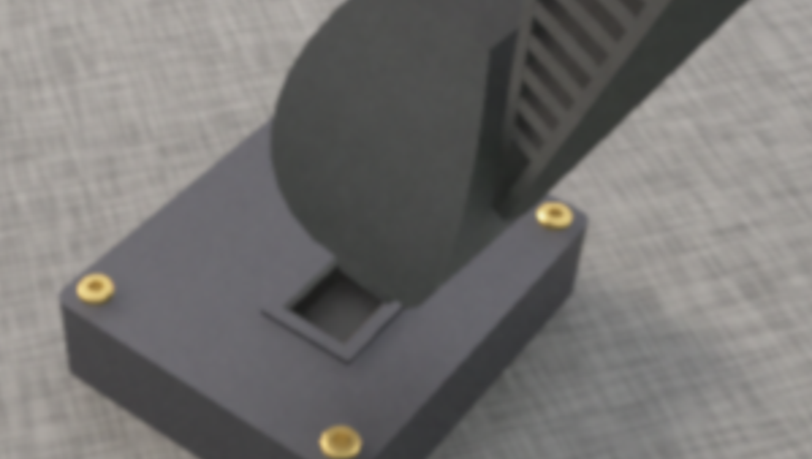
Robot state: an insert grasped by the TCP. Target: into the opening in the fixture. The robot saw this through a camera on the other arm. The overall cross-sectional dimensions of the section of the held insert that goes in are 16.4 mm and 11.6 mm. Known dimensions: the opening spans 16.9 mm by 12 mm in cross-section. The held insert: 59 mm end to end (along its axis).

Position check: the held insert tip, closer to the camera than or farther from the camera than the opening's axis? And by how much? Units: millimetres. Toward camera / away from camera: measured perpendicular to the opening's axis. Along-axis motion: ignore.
Closer, 7.8 mm

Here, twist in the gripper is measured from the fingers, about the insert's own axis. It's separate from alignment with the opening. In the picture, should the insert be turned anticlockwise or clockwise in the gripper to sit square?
clockwise

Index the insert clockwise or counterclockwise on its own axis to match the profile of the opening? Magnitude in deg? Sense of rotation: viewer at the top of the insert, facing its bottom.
Counterclockwise, 3°

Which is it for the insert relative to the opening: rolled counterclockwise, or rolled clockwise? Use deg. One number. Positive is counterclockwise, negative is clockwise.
-3

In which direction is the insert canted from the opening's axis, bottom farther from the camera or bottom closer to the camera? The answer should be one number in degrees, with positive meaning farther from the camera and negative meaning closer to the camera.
1

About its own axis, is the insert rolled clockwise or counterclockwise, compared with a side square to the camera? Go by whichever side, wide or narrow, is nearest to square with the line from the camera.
Clockwise

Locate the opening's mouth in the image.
(344, 294)

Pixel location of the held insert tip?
(391, 266)

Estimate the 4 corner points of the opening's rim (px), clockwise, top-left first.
(288, 306), (345, 252), (400, 282), (343, 339)

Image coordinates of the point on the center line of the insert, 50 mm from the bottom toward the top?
(459, 34)

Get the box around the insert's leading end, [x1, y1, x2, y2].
[342, 229, 440, 305]

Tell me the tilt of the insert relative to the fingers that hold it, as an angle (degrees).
3°

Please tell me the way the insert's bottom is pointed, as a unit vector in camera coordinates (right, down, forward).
[-0.16, 0.67, 0.72]

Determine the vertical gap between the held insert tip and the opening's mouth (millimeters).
16.3 mm

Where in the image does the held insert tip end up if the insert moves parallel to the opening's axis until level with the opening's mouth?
(385, 331)
